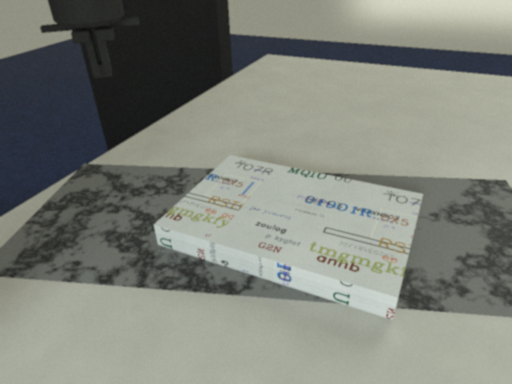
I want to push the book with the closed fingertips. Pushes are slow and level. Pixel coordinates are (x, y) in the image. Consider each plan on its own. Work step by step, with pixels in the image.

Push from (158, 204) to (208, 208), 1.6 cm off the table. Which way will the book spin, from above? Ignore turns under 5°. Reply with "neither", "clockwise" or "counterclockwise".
Center of mass: (293, 218)
The line of the push goes through the center of mass.
That leaves almost no lever to turn it.
Answer: neither

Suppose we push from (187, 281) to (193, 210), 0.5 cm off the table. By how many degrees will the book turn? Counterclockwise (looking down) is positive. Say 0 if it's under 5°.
Center of mass: (293, 218)
Looking along the push, its line passes 9.9 cm left of the center of mass.
Pushing on the left turns it clockwise.
Answer: -27

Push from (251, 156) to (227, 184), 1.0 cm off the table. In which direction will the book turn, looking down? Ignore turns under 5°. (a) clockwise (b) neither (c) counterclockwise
Center of mass: (293, 218)
Looking along the push, its line passes 8.9 cm right of the center of mass.
Pushing on the right turns it counterclockwise.
Answer: c
